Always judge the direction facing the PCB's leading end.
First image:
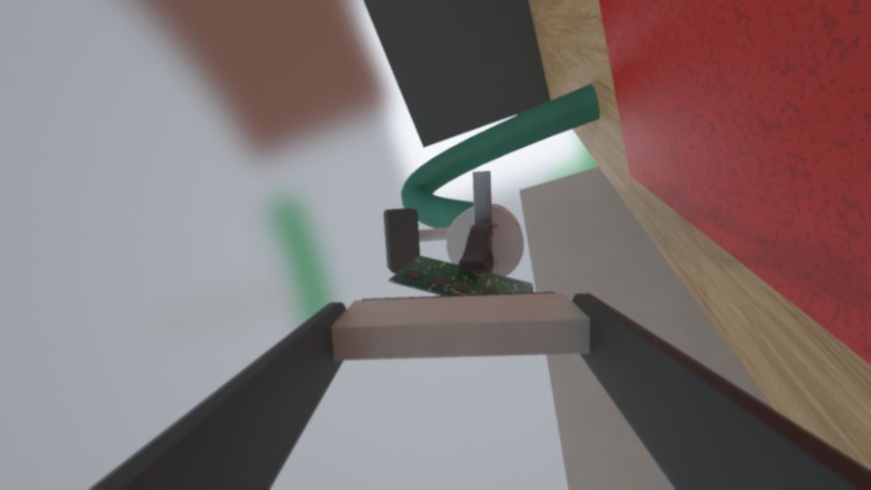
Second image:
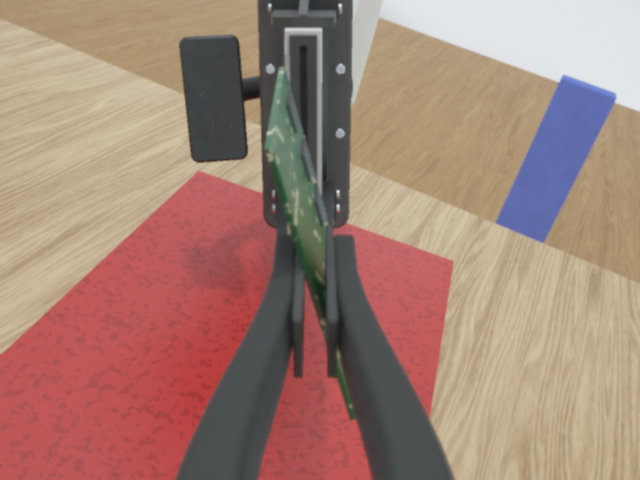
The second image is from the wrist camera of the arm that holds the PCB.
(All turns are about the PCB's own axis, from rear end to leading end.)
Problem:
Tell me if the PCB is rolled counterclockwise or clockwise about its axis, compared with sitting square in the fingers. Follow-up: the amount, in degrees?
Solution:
clockwise, 15 degrees

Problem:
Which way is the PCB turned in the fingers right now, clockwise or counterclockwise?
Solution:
clockwise

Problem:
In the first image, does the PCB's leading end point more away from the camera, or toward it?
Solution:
toward
